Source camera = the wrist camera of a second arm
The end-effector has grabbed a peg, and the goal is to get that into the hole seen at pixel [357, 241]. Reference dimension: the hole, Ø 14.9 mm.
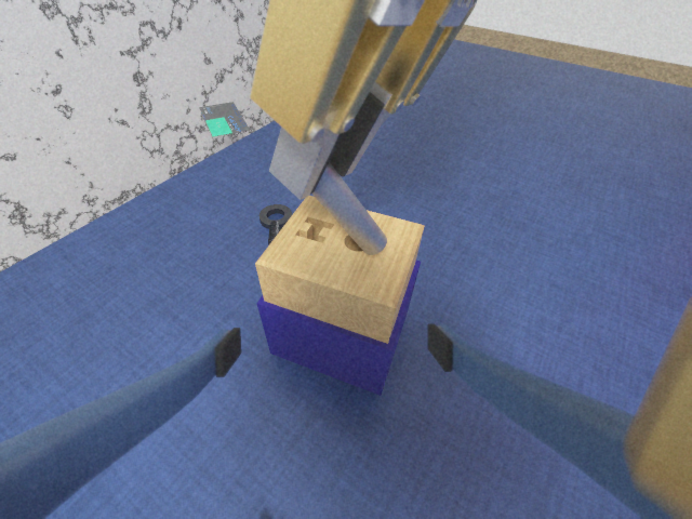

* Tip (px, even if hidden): (376, 245)
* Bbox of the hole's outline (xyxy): [344, 232, 371, 251]
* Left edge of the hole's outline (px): (344, 240)
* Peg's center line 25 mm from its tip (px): (352, 217)
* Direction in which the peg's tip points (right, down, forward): [0.50, 0.50, 0.70]
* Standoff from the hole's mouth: 5 mm
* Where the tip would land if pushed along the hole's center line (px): (375, 251)
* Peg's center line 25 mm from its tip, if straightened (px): (381, 207)
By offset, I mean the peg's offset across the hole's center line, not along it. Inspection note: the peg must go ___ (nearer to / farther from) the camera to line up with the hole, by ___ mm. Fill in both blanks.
Farther from, 6 mm
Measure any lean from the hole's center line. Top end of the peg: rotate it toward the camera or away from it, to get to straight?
Away
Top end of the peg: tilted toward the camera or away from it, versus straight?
Toward
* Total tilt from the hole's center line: 32°
